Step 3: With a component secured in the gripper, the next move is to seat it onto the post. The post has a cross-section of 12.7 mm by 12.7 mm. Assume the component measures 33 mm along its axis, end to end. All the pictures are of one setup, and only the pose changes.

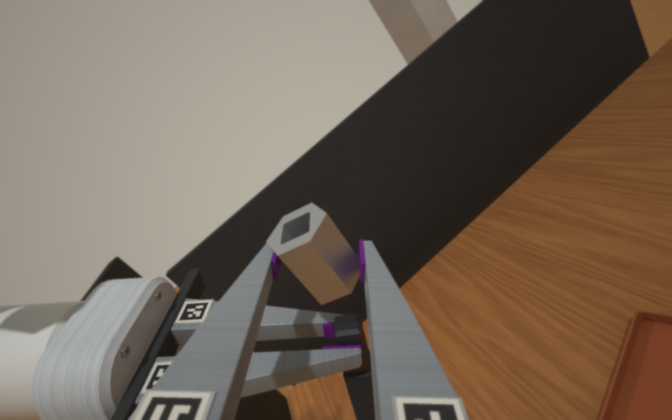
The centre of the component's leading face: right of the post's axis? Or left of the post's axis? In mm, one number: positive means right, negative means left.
+0.4
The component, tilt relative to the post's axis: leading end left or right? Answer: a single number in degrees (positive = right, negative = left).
+18
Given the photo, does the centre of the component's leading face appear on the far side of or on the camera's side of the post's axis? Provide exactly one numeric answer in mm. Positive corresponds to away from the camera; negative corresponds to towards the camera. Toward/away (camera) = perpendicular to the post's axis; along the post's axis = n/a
+2.0
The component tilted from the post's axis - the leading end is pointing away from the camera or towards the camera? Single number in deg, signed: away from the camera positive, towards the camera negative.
+3

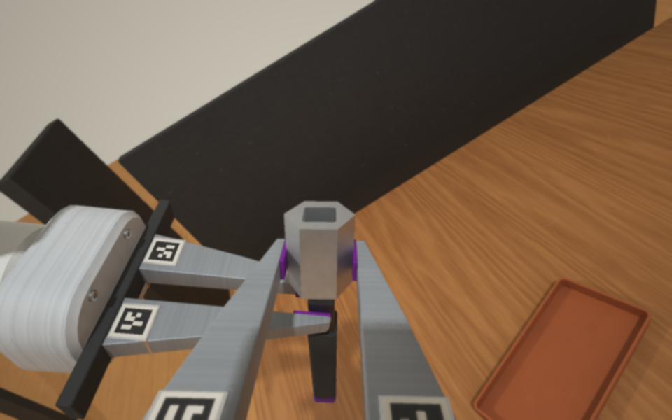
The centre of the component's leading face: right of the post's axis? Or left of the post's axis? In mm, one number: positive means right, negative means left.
-0.4
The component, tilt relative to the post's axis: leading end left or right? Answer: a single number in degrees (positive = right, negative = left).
-1
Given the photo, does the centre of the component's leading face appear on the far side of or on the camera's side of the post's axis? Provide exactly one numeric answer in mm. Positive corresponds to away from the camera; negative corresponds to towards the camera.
-6.2
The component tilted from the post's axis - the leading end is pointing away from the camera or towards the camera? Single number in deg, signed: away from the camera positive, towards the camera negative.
-19

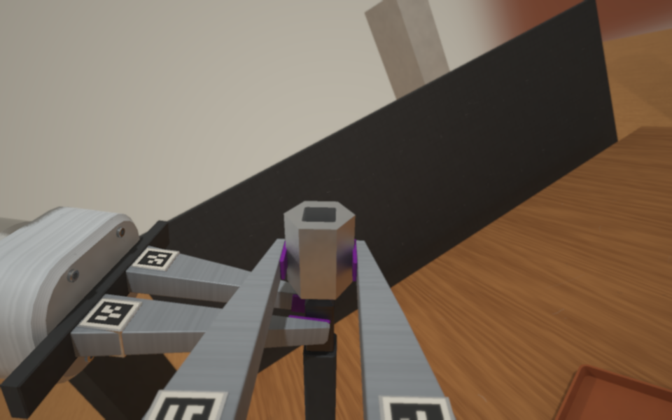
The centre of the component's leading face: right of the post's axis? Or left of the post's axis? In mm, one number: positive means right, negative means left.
0.0
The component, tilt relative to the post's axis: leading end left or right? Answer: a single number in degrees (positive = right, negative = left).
0
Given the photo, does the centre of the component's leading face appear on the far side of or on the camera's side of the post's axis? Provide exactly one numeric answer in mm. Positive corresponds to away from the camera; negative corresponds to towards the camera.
0.0
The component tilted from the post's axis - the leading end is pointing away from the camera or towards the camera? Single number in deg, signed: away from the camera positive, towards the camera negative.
0

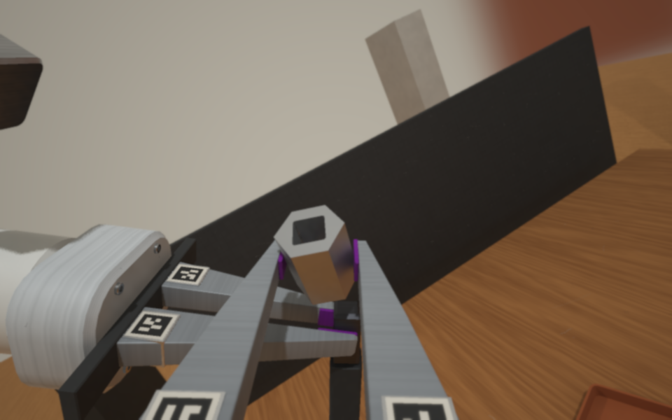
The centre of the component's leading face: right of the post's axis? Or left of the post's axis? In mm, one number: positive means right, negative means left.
-9.2
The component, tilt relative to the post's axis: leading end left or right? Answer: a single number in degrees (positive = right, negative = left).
+13
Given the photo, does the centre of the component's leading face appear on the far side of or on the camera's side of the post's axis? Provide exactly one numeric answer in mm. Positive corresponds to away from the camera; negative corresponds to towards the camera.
-1.0
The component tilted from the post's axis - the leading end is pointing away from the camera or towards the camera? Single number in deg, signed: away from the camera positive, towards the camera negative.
+21

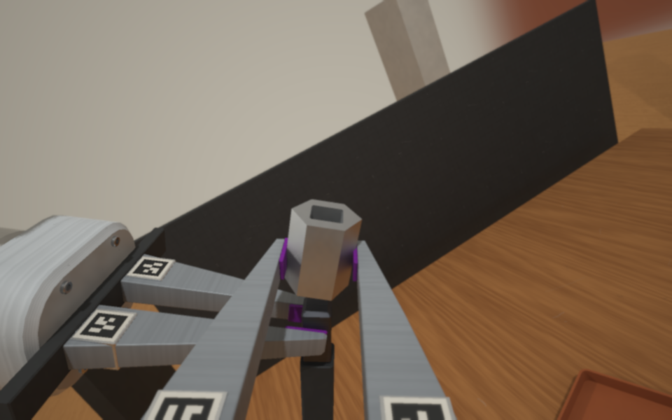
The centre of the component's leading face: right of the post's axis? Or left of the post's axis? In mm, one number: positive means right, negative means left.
-0.4
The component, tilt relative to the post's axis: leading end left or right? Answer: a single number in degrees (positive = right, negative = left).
-8
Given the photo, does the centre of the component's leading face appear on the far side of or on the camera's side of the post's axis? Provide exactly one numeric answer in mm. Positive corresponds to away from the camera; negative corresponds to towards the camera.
+3.3
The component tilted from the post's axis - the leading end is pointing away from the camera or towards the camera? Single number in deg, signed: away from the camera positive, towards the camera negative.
-1

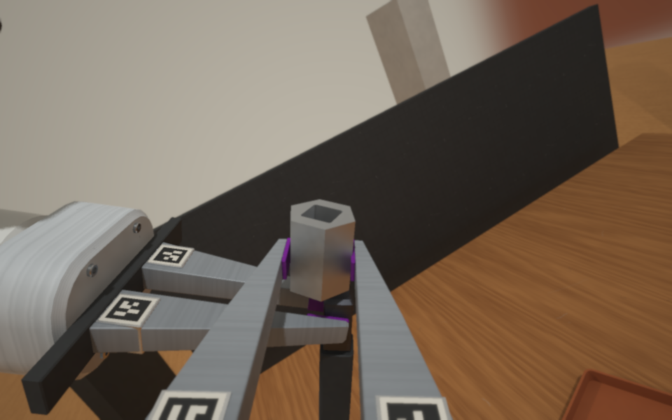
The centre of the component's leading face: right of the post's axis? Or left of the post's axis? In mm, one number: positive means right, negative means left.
-8.9
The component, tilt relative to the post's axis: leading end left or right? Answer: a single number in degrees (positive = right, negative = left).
-2
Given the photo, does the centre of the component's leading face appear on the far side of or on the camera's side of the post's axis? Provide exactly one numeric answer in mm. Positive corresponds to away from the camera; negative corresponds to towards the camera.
+0.5
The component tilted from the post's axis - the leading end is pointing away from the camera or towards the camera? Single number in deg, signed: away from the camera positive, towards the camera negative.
-1

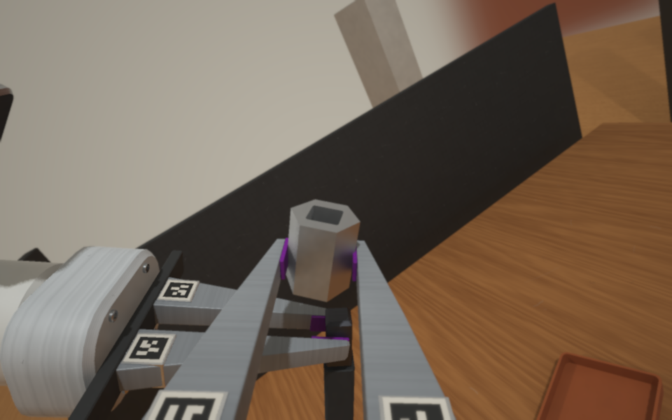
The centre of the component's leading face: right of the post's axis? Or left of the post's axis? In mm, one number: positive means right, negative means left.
-9.6
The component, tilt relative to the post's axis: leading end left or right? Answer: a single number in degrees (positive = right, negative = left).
-7
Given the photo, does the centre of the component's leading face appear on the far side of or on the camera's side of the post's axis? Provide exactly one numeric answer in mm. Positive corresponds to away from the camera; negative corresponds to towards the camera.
-8.0
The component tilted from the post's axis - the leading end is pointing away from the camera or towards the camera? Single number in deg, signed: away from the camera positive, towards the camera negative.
0

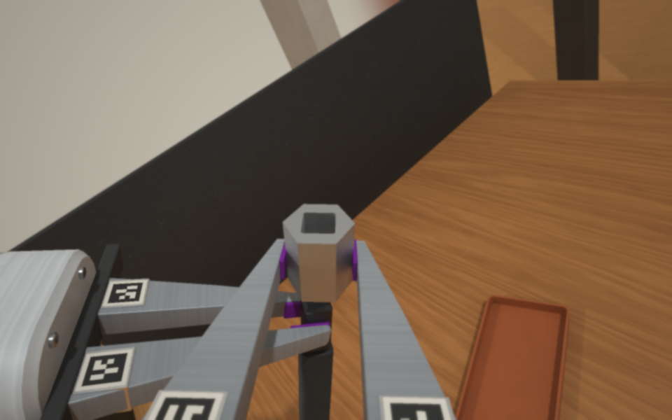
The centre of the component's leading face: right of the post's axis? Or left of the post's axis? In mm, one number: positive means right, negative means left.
+1.7
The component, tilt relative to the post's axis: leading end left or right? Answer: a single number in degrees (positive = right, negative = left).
+2
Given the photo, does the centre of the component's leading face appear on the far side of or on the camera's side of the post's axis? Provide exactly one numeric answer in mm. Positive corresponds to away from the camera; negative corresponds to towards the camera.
+0.4
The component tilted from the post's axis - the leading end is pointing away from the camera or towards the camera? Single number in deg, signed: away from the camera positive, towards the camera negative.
+5
